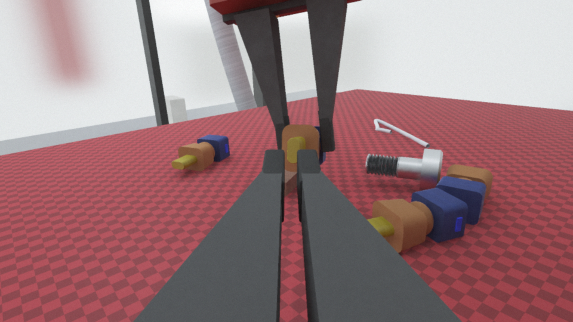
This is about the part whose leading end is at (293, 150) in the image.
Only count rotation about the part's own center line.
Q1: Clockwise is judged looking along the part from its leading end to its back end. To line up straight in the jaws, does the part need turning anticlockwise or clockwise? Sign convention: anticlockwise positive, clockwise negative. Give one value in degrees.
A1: 8

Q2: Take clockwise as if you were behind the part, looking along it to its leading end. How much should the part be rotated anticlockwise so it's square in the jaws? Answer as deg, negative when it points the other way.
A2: -8
